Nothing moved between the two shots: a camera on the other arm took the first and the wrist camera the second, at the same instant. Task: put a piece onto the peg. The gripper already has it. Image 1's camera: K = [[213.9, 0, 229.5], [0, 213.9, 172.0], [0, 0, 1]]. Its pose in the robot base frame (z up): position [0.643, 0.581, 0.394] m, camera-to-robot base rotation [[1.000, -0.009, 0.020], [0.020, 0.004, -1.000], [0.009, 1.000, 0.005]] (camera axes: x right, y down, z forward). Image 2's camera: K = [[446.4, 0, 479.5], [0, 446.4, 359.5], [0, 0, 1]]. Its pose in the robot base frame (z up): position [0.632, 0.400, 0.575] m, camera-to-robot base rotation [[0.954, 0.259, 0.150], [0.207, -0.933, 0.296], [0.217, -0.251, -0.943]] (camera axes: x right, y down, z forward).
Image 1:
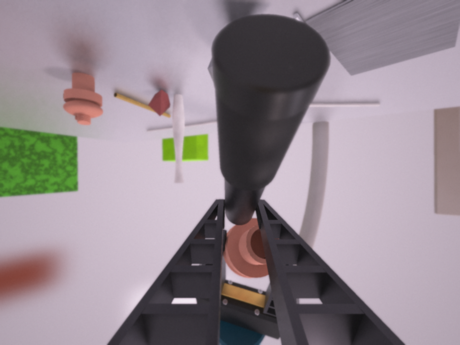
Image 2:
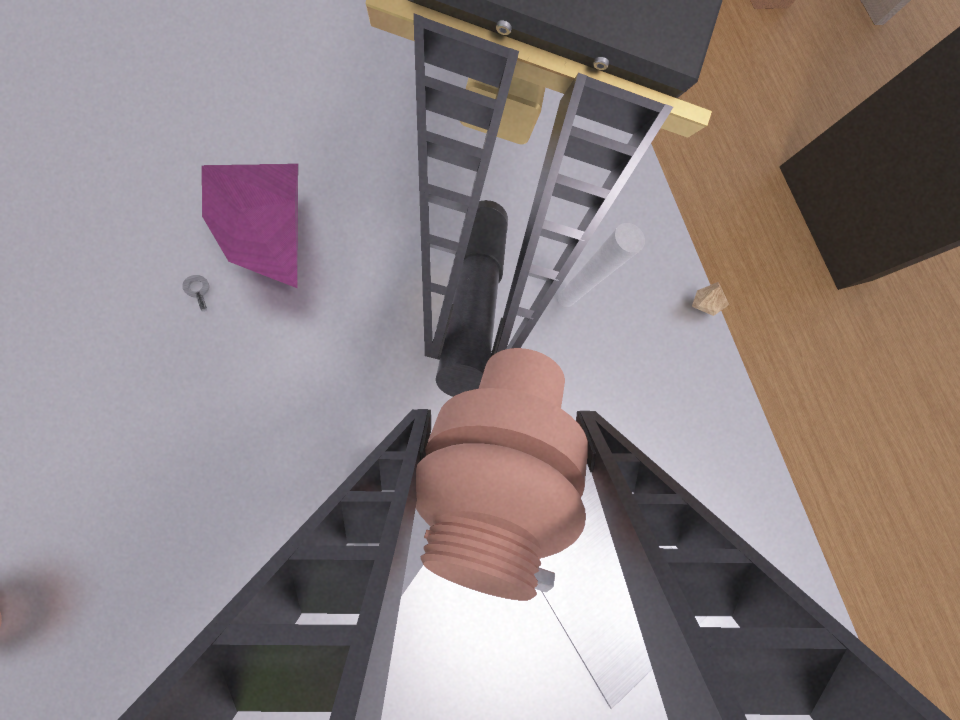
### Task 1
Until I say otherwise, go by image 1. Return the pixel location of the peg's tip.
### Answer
[239, 211]
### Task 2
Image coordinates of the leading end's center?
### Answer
[265, 242]
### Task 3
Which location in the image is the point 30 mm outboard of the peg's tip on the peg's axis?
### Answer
[237, 221]
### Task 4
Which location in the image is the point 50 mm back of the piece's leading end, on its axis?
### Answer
[247, 248]
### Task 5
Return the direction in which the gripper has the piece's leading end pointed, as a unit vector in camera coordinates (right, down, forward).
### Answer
[0.16, -0.40, -0.90]
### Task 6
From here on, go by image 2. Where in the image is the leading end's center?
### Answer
[524, 376]
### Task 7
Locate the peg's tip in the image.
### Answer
[461, 382]
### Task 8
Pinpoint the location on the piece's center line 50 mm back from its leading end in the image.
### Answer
[490, 524]
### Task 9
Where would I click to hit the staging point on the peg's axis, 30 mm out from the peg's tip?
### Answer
[450, 455]
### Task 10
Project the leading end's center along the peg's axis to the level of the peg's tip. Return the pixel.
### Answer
[525, 359]
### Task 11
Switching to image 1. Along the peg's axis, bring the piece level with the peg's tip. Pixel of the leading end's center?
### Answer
[266, 241]
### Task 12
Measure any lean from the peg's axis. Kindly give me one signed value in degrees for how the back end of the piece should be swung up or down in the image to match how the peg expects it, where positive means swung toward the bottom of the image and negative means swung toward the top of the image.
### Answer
+2°
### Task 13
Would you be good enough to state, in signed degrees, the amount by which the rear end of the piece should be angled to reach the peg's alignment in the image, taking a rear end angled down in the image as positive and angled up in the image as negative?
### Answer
+2°
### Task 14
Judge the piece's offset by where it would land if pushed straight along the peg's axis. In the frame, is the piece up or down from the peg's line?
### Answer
It's down from the line in the frame.
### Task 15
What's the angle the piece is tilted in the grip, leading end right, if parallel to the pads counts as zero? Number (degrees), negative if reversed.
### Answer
+13
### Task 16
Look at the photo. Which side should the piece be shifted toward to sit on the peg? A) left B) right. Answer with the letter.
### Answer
A
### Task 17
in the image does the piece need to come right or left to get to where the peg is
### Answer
left
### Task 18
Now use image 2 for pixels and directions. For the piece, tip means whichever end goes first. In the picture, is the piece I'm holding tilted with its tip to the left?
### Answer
No
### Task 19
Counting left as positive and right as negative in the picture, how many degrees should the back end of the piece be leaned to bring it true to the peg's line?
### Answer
-8°
